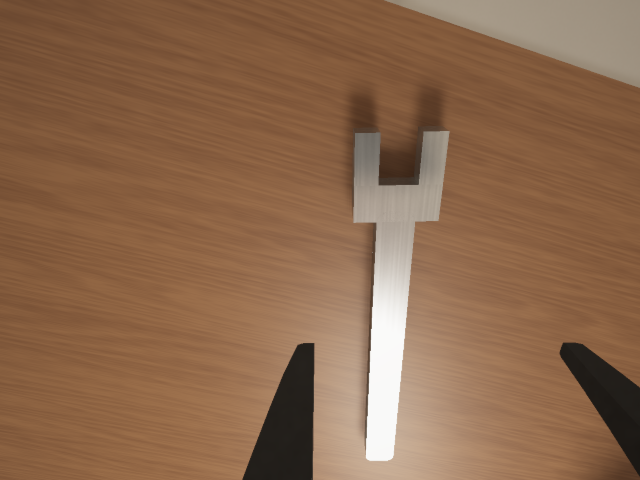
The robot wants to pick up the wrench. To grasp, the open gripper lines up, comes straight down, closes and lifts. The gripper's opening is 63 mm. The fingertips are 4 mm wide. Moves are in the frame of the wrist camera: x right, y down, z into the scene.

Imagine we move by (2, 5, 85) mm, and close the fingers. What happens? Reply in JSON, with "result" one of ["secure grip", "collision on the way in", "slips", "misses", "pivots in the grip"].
{"result": "secure grip"}
